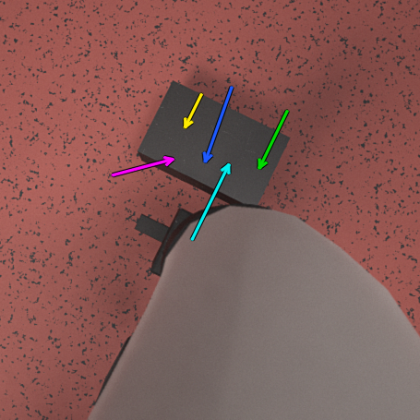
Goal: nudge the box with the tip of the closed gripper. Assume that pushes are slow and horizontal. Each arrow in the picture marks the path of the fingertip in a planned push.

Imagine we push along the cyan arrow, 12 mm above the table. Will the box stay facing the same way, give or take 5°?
No.
